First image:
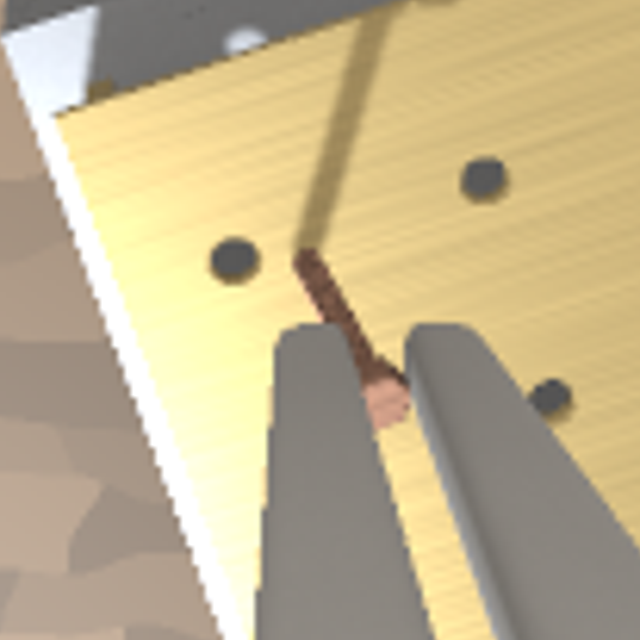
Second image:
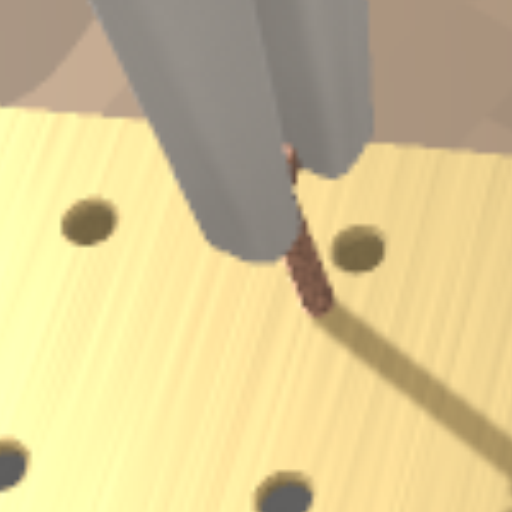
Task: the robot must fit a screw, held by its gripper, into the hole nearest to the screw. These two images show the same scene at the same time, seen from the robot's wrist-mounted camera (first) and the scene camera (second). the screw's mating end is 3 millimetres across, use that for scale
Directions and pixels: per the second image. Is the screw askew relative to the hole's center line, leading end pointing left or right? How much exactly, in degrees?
Right, 3.8°
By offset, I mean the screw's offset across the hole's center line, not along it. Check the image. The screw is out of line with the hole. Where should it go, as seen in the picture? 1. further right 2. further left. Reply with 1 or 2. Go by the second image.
1
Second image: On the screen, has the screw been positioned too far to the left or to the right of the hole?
It has been positioned too far to the left.
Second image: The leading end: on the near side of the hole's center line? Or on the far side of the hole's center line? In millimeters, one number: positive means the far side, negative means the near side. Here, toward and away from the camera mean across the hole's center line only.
-5.0
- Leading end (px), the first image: (306, 261)
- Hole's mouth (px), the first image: (235, 261)
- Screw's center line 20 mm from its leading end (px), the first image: (370, 379)
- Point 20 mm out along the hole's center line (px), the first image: (262, 381)
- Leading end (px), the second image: (319, 303)
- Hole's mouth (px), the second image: (359, 249)
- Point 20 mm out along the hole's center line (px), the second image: (326, 108)
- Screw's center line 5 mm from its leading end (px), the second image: (307, 274)
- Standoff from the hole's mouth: 0.7 mm
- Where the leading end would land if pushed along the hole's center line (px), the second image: (320, 308)
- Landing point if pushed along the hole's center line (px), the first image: (305, 257)
